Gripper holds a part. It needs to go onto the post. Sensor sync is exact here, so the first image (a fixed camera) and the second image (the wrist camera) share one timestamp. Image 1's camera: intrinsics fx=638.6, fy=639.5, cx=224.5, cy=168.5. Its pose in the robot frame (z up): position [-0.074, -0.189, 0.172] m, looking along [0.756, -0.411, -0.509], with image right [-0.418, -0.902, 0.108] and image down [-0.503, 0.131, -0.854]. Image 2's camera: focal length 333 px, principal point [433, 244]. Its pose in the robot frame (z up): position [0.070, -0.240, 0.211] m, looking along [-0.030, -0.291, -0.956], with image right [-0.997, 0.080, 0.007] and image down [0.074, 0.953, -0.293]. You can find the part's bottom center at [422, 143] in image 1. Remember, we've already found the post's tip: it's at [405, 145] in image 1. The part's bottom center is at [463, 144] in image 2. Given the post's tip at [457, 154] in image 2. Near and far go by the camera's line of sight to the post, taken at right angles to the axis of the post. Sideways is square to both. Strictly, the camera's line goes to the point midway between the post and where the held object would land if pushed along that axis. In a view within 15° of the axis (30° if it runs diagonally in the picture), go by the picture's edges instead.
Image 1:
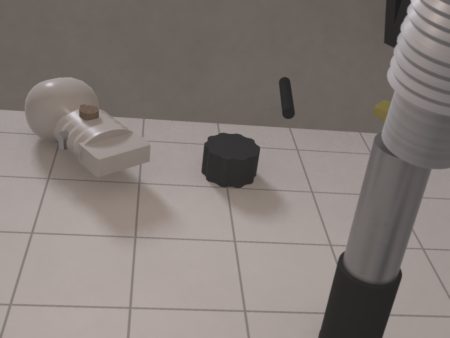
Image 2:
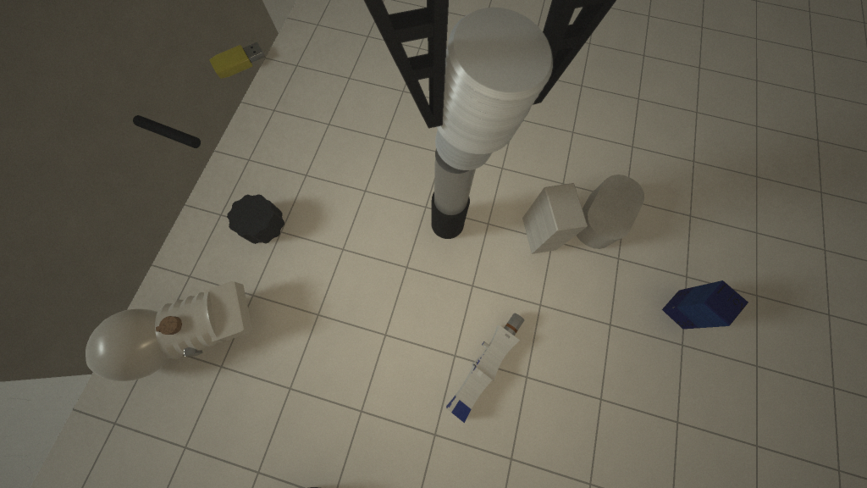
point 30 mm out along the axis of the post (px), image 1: [432, 51]
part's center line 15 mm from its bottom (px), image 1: [437, 101]
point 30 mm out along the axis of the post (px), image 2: [463, 106]
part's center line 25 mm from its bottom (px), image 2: [479, 107]
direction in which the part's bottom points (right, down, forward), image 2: [-0.13, 0.24, 0.96]
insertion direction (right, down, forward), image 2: [-0.01, 0.29, 0.96]
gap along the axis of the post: 0.2 cm
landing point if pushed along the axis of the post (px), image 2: [463, 146]
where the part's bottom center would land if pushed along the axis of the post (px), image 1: [421, 149]

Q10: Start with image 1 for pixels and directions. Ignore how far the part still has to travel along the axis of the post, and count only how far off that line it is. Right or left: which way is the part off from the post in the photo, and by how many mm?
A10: Right, 5 mm

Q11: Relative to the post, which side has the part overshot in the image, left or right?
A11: Right

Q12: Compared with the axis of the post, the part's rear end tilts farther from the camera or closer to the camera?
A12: closer

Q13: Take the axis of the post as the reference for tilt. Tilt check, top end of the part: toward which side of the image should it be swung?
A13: Left

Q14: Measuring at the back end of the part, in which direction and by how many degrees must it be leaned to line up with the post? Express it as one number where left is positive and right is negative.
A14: +2.4°

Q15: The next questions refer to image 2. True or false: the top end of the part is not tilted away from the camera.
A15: True

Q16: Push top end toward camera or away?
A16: away
